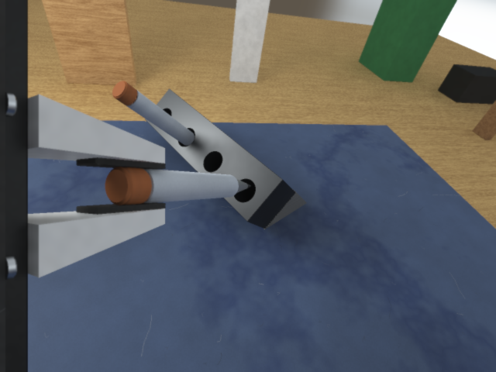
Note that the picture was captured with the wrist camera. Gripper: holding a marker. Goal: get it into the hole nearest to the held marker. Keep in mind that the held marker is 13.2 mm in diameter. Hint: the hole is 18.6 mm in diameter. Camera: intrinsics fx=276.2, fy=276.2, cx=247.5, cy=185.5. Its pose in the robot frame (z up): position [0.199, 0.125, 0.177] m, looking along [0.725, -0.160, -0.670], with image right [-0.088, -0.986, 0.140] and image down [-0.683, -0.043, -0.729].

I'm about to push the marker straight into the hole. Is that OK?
Not yet. Swing the marker's tail end 2.6° to the right and 16.1° toward the top of the picture, pivoting on its leading end. Shift the marker 10.8 mm to the left and 2.1 mm toward the top of the picture. Then guide it straight in.

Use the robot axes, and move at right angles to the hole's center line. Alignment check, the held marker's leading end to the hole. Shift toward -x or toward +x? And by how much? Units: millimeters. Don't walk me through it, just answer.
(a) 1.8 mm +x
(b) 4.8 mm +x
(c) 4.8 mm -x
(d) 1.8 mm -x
b

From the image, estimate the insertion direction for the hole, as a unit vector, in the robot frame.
[0.40, -0.56, -0.73]

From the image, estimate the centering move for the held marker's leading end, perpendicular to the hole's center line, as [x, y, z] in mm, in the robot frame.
[4.8, 8.9, -4.2]

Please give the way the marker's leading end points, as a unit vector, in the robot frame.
[0.61, -0.57, -0.54]

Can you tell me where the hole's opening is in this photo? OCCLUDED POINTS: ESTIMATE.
(244,190)

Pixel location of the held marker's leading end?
(249,186)

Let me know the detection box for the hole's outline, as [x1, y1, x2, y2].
[233, 178, 255, 202]

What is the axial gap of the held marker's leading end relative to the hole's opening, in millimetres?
14.0 mm

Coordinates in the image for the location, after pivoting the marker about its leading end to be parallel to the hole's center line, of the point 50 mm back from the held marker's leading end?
(211,159)

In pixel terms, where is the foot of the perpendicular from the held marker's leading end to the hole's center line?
(235,185)

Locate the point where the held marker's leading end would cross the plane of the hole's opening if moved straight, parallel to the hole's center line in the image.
(257,191)
